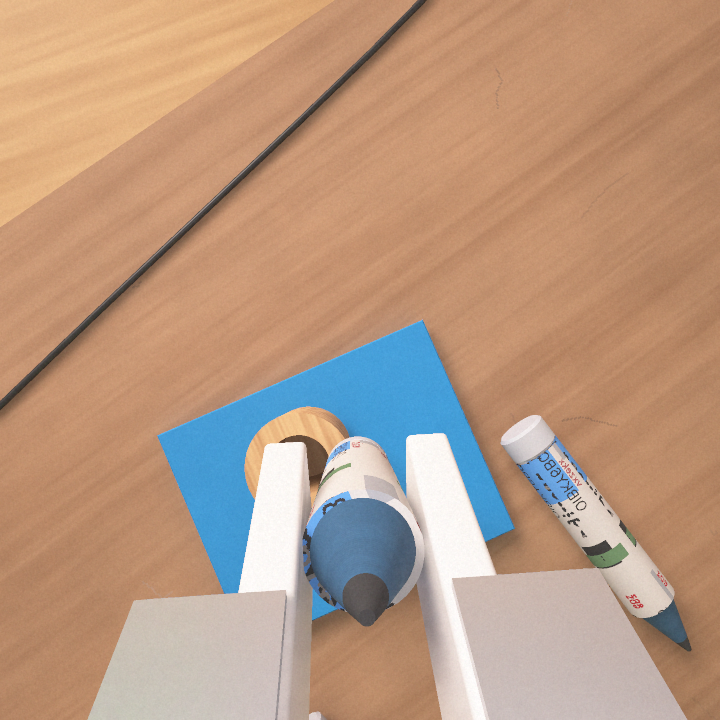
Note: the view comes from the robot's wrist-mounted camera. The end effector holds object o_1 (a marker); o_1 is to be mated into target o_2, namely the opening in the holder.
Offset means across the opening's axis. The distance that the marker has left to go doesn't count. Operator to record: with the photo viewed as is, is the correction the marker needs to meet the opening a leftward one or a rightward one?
Leftward
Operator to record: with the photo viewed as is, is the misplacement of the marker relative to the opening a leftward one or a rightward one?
Rightward
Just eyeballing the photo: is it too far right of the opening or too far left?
It's too far right.
